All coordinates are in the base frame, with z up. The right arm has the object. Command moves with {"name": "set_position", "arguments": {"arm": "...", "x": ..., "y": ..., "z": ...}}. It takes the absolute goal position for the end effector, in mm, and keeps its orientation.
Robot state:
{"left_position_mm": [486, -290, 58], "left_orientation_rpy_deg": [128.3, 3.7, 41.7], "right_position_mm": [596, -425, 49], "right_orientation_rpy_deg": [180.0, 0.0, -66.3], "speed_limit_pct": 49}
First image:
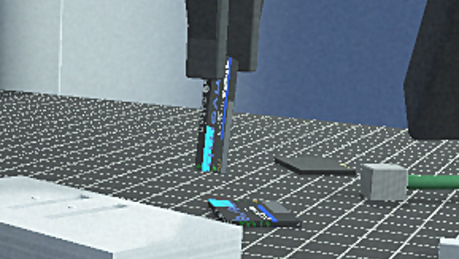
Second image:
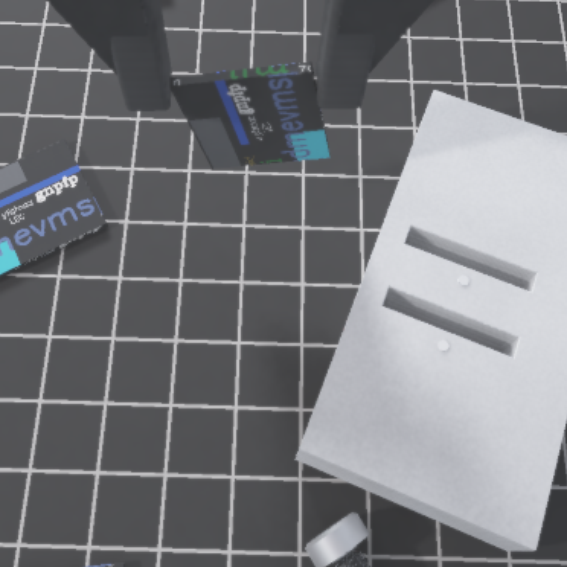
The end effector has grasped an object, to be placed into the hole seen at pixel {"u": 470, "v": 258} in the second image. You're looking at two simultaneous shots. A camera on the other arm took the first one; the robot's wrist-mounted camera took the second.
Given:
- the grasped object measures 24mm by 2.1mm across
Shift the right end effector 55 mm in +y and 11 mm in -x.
{"name": "set_position", "arguments": {"arm": "right", "x": 585, "y": -370, "z": 49}}
